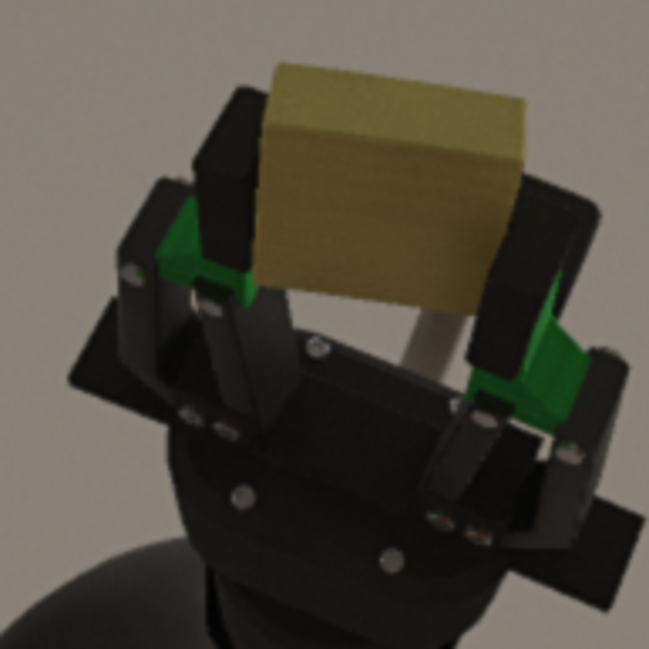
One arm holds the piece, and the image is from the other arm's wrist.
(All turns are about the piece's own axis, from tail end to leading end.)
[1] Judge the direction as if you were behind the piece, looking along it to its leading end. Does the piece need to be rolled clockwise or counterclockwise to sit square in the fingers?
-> counterclockwise
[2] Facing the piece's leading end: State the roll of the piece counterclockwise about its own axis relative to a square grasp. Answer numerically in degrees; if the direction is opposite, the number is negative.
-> 16.5
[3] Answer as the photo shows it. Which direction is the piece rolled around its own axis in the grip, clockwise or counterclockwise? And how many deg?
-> counterclockwise, 16.5 degrees
